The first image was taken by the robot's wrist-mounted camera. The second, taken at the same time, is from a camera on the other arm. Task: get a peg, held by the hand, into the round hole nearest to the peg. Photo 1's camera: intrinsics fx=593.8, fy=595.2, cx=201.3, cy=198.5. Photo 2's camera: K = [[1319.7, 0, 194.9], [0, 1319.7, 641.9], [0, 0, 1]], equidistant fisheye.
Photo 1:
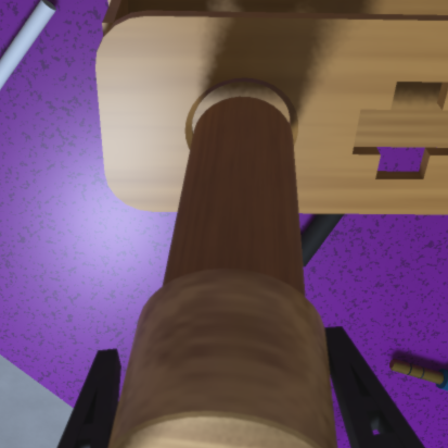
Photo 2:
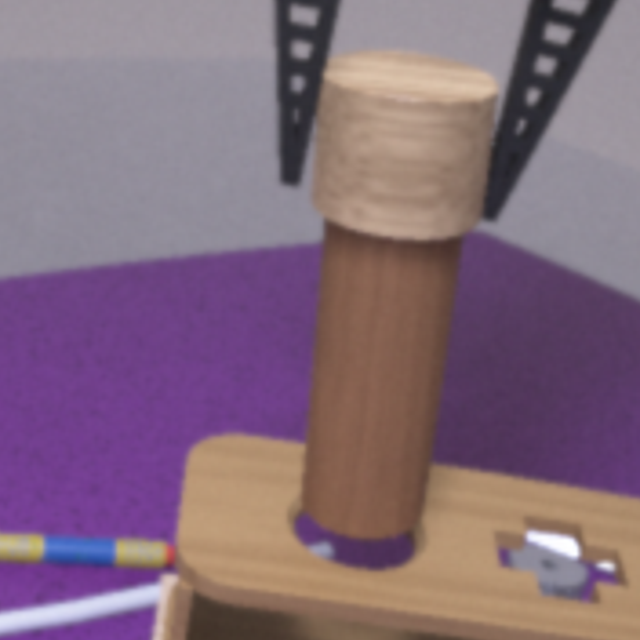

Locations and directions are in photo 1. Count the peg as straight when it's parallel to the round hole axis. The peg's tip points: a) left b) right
b
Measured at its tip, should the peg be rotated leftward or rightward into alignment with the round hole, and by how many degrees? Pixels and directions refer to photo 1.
Leftward, 6°
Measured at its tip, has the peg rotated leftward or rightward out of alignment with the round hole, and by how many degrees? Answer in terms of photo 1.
Rightward, 6°
